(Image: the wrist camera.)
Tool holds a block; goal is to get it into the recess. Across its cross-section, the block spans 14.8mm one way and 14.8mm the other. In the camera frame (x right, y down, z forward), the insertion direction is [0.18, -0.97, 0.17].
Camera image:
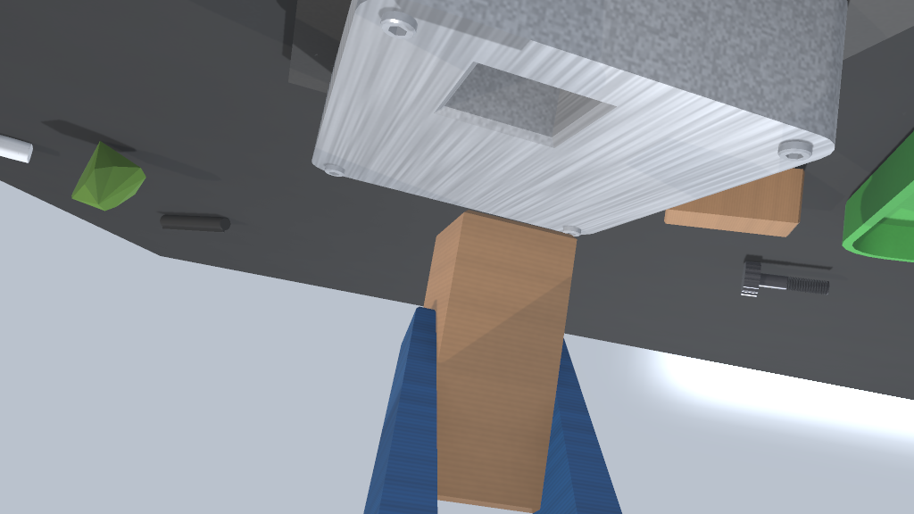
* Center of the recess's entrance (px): (518, 110)
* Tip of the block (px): (503, 233)
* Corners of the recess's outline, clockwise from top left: (479, 67), (605, 107), (550, 144), (442, 113)
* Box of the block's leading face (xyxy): [442, 209, 571, 253]
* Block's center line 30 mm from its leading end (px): (465, 465)
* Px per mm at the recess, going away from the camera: 2.6
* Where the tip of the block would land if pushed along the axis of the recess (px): (530, 79)
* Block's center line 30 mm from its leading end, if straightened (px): (462, 464)
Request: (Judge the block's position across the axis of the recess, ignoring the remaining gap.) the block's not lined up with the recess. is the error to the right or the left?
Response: to the right
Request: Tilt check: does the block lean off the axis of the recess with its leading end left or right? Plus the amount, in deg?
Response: Left, 1°
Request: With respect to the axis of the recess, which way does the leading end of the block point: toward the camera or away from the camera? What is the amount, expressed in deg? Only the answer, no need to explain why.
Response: Away, 2°
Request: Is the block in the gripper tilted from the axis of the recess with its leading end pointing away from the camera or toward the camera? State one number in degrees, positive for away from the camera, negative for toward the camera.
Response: +2
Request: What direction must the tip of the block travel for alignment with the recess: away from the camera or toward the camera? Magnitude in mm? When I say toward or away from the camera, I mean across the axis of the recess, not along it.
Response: Away, 11.2 mm
